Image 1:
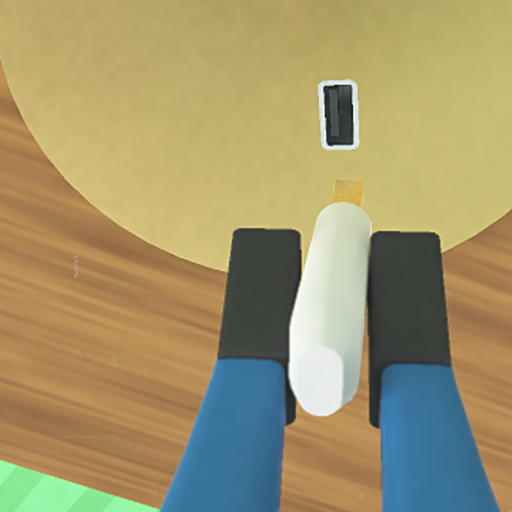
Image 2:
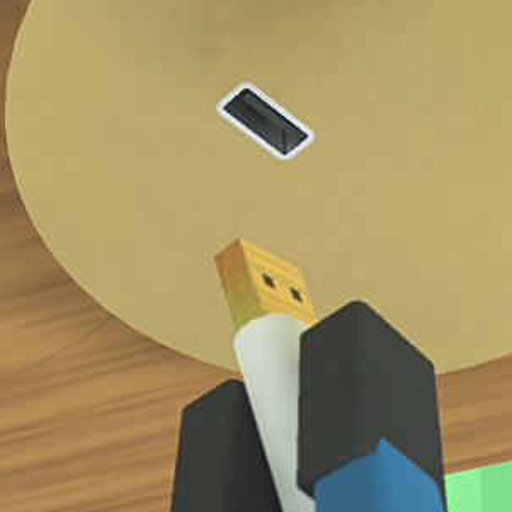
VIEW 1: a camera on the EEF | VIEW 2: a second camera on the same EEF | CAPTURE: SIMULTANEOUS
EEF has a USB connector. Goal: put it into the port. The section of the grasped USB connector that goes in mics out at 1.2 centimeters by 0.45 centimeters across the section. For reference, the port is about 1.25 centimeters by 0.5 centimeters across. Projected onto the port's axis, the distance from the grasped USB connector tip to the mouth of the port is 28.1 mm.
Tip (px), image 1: (348, 217)
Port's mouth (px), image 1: (339, 115)
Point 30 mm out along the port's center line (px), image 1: (337, 219)
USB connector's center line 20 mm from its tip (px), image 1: (339, 270)
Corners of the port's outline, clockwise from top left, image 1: (323, 85), (352, 84), (354, 145), (326, 145)
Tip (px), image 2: (256, 262)
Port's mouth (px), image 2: (266, 122)
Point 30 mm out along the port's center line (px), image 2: (272, 270)
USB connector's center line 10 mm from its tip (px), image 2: (278, 326)
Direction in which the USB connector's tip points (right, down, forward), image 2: [-0.23, -0.77, 0.59]
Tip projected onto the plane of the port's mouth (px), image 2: (252, 124)
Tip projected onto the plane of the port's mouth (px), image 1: (348, 120)
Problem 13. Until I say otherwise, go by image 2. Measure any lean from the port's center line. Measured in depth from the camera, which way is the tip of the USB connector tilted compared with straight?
Toward the camera
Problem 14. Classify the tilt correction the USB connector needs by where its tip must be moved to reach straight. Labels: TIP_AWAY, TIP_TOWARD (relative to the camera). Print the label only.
TIP_AWAY
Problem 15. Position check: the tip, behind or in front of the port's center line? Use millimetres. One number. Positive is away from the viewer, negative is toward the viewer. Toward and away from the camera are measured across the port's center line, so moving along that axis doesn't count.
0.3
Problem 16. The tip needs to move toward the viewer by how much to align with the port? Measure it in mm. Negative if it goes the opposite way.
0.3
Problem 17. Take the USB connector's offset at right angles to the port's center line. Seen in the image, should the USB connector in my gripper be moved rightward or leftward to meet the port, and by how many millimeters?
Rightward, 1.9 mm
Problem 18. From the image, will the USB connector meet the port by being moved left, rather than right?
No
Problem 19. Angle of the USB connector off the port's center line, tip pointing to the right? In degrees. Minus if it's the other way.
-13
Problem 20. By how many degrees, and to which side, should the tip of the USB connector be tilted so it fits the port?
13° to the right
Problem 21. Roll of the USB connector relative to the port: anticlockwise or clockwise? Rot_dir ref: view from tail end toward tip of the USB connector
Clockwise
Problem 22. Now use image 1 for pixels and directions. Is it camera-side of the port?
No.
